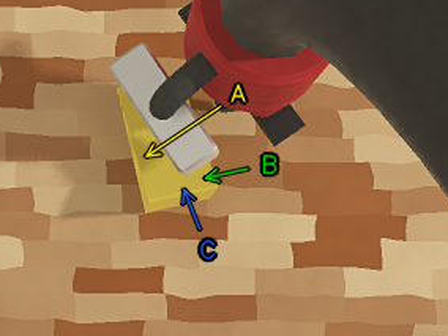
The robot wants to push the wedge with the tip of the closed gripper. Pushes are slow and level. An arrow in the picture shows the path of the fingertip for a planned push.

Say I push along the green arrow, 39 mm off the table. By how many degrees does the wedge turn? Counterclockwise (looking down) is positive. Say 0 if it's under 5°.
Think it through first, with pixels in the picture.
The push goes from [247, 168] to [205, 178].
In the picture, it goes mostly left.
The center of mass is at [168, 157]. Projected to the push's height, it's at [171, 150].
The push's line passes below the center of mass.
Pushing left, below the center of mass, turns it clockwise.
Answer: -8
